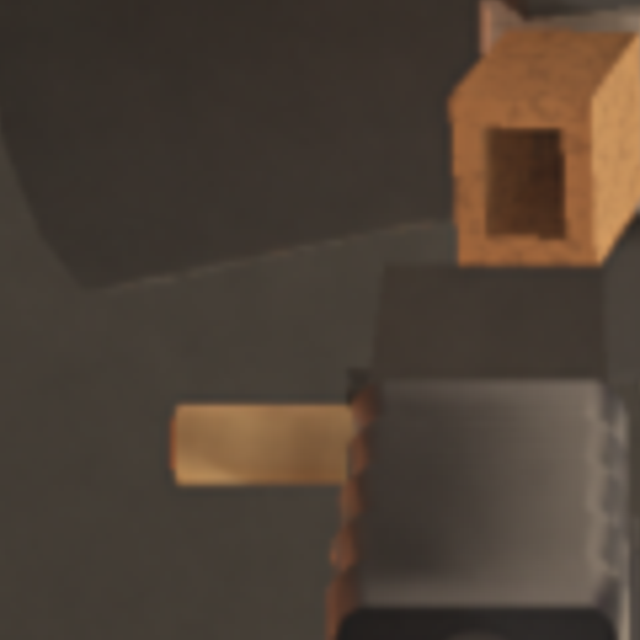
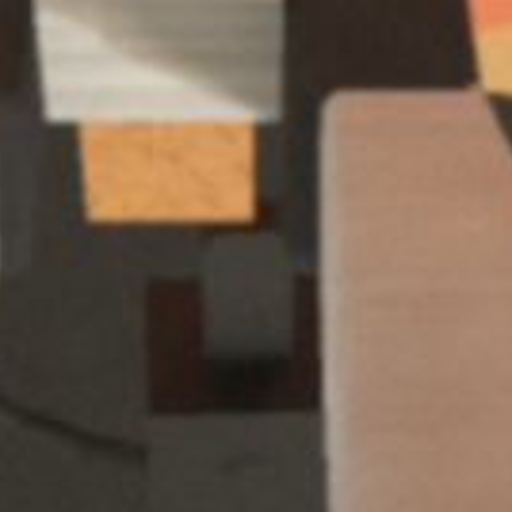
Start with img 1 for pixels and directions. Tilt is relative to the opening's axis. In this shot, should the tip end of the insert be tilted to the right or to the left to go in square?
It should be tilted to the right.
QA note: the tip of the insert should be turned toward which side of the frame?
Right
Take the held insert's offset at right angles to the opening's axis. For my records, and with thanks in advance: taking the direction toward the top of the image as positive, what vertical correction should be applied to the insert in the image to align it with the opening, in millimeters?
+4.3 mm
